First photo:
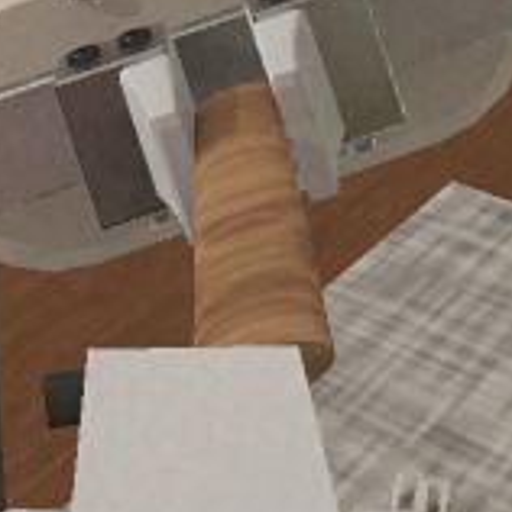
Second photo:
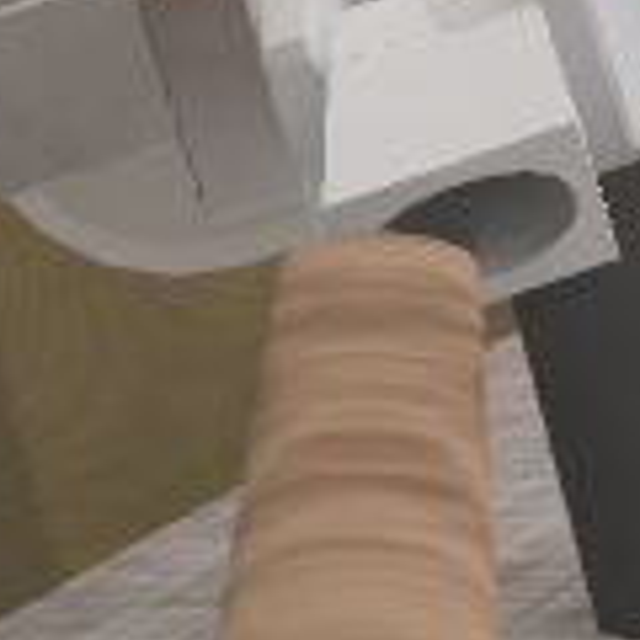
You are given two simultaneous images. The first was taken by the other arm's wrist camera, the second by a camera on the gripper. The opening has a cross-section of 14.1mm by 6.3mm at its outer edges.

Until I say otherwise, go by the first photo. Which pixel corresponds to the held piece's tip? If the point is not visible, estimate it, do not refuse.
x=264, y=376

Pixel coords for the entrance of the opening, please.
x=193, y=404

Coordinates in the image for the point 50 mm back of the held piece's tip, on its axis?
x=243, y=177

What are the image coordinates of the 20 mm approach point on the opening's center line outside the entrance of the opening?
x=186, y=301

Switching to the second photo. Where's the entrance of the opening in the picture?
x=472, y=232

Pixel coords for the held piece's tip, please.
x=379, y=269

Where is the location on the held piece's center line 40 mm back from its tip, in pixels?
x=358, y=624

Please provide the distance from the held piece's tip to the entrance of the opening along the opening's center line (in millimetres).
3 mm

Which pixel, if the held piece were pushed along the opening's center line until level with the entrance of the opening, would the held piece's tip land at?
x=378, y=252

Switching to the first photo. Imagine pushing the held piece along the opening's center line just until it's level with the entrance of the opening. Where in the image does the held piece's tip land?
x=267, y=393

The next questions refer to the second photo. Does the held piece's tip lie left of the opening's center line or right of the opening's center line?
Left

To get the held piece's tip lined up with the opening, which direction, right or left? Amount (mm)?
Right, 6 mm

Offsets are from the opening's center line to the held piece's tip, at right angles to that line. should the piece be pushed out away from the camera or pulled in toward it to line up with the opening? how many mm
pulled in toward the camera, 1 mm

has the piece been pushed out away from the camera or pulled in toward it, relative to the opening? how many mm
pushed out away from the camera, 1 mm

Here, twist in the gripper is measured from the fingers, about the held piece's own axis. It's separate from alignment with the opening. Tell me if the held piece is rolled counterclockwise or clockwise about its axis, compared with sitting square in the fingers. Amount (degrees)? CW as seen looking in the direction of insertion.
0°

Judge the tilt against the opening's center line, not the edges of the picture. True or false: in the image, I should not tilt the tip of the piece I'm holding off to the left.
False

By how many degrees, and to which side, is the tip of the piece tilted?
2° to the right

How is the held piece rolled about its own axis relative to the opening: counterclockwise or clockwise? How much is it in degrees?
Clockwise, 19°

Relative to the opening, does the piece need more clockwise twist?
No.
